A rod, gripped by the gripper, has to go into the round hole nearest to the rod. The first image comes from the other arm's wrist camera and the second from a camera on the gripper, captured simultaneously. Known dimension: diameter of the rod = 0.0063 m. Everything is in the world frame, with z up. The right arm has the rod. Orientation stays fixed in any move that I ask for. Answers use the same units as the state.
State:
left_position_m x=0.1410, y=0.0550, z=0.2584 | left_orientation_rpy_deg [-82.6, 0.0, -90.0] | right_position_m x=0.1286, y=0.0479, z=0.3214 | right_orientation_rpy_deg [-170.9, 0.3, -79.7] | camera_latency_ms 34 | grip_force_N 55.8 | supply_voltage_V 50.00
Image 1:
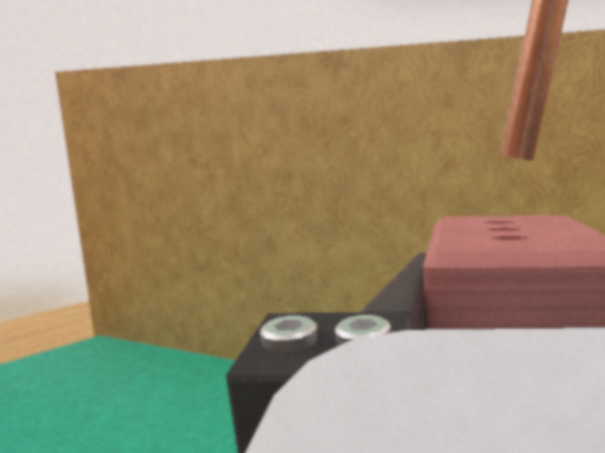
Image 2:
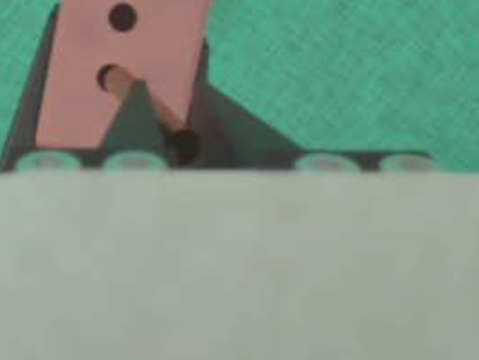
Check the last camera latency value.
34 ms

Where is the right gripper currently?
x=0.1286, y=0.0479, z=0.3214
